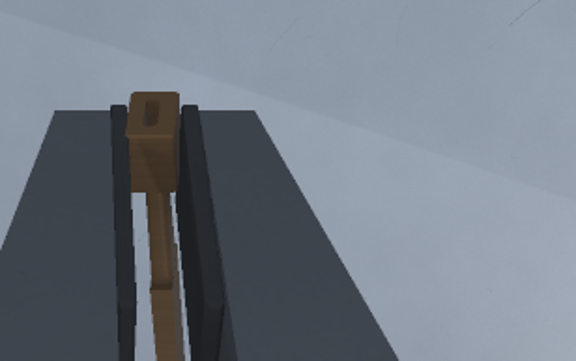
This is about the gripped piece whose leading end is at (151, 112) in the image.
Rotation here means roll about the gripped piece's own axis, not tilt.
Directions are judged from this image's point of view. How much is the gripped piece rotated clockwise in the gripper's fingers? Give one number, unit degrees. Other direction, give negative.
8
